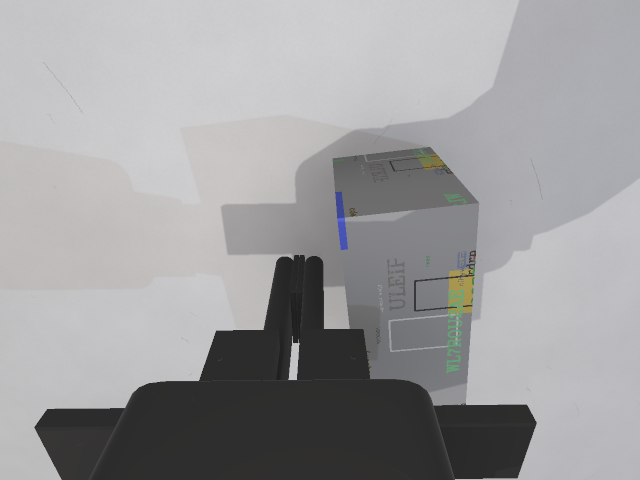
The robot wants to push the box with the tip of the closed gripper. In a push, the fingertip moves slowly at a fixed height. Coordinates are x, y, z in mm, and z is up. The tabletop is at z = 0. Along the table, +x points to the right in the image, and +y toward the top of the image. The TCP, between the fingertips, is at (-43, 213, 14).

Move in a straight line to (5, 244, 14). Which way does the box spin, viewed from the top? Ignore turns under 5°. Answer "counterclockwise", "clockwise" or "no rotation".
clockwise

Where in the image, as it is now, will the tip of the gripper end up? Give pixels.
(428, 210)

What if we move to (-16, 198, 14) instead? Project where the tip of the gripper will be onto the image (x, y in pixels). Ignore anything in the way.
(363, 309)

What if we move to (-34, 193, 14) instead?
(321, 317)
